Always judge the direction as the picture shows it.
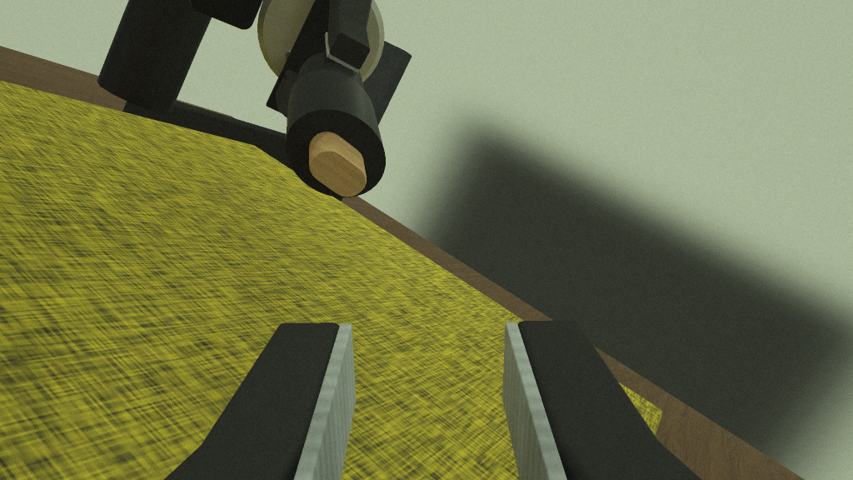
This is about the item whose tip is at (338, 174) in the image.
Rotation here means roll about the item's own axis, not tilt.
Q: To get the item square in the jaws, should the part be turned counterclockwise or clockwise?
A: Counterclockwise
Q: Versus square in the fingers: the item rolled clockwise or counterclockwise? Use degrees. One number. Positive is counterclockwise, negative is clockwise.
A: -13
